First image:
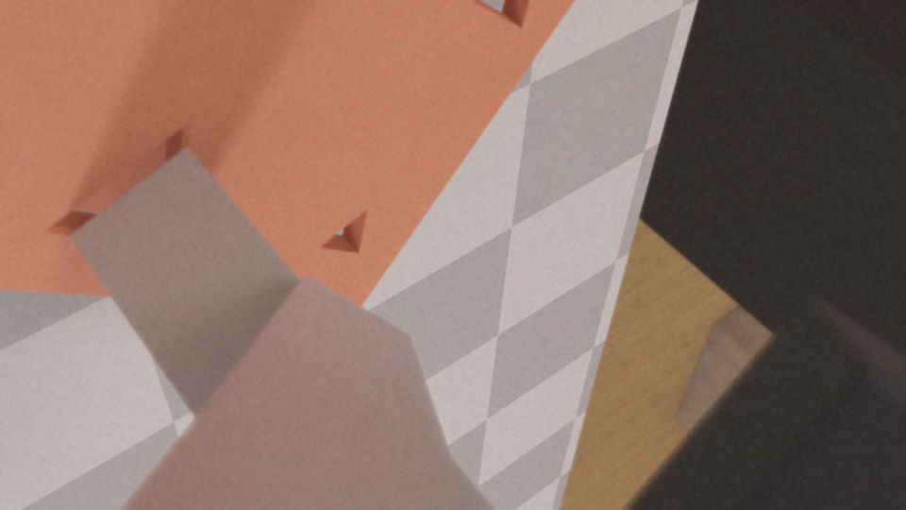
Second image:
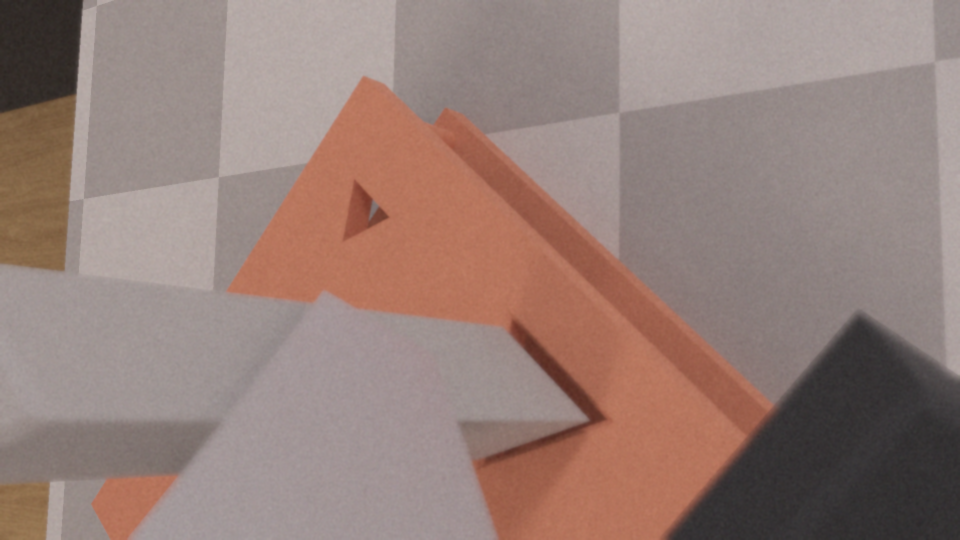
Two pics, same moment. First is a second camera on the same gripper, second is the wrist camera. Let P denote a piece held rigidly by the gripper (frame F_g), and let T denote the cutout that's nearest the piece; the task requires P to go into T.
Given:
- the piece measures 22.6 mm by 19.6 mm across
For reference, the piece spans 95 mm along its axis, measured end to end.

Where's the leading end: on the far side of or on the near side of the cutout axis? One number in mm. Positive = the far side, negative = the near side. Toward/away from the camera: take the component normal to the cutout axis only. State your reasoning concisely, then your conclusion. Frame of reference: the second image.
The second image: leading end at [525, 402], cutout at [530, 399]
The first image: leading end at [145, 208], cutout at [142, 202]
Let g be the gap along the axis, d the offset away from the second image's camera, and s the offset downward in the second image
s ≈ 0.5 mm
In the second image it looks 0.8 mm out along the axis: 0.54 g + 0.84 d = 0.8
In the first image it looks -0.1 mm across the axis (right is positive): 0.96 d + 0.26 s = -0.1
Solving: g = 1.9 mm, d = -0.2 mm
Answer: -0.2

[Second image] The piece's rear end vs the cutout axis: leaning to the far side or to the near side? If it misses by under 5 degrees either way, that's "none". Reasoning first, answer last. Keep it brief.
If it were straight, the piece would be seen about 33° from end-on
It's seen about 33° from end-on
Its rear end leans 33 - 33 = 0°
Answer: none

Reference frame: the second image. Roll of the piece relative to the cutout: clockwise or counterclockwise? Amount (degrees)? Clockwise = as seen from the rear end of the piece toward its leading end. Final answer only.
0 degrees
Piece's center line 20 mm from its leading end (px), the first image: [206, 287]
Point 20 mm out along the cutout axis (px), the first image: [202, 281]
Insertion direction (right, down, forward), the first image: [-0.61, -0.62, 0.49]
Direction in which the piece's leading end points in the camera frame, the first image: [-0.61, -0.62, 0.49]
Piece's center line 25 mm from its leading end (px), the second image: [431, 399]
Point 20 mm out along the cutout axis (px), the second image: [457, 397]
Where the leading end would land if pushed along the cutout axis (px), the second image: [531, 402]
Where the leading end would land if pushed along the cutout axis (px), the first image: [140, 201]

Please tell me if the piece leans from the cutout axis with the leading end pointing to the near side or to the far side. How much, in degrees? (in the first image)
0 degrees
